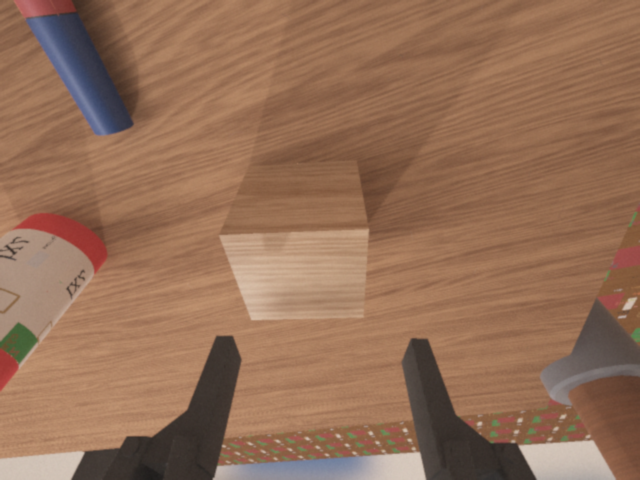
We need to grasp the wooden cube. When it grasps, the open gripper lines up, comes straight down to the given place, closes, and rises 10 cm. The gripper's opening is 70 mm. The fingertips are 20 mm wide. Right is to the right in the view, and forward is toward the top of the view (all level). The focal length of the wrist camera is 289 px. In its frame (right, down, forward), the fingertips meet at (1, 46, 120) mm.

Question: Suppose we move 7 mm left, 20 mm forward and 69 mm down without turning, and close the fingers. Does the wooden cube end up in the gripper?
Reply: Yes.

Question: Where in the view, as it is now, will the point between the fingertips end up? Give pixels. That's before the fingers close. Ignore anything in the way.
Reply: (310, 213)

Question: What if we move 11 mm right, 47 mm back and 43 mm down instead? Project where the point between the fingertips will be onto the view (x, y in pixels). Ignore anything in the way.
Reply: (339, 323)

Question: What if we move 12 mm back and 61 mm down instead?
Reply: (322, 264)
